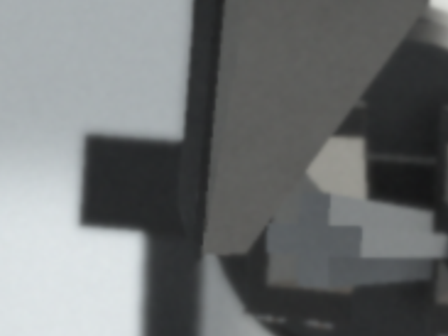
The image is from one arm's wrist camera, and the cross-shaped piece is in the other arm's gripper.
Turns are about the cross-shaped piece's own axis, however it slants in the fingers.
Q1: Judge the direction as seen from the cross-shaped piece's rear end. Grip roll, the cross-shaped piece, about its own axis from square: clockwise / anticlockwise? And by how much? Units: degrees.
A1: 3° clockwise
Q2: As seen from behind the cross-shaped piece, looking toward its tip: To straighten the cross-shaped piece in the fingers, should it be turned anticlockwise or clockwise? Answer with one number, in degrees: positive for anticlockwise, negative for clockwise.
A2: 3
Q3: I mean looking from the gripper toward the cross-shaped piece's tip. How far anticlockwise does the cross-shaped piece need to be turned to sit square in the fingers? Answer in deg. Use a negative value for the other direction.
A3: 3
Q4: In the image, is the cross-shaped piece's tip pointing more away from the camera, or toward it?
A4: toward
